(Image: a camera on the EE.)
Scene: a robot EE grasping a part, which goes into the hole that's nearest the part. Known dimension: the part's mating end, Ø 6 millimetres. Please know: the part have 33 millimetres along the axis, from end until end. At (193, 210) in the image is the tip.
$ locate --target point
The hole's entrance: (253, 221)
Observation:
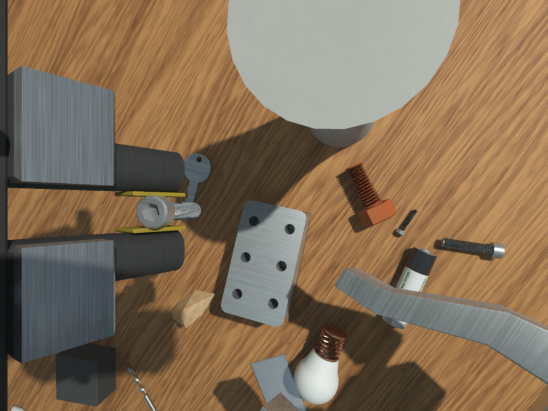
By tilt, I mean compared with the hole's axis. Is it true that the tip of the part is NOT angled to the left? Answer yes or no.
no
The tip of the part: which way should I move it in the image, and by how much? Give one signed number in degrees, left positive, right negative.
-3°
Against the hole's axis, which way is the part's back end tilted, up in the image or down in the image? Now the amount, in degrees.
Down, 5°
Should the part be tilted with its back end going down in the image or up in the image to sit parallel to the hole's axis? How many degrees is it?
Up, 5°
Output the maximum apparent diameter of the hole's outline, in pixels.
10 px
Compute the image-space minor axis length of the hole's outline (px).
10 px
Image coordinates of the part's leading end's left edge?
(186, 210)
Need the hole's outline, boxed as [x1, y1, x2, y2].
[248, 215, 258, 226]
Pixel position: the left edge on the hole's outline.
(248, 221)
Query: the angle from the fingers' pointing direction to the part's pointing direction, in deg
31°
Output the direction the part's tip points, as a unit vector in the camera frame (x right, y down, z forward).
[0.12, 0.00, 0.99]
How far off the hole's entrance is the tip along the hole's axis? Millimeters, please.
Hard to tell when looking along the axis: probably 70 to 92 mm. A side view would settle it.
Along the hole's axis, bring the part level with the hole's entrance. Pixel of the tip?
(248, 220)
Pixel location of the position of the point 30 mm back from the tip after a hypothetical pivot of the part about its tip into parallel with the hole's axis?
(152, 202)
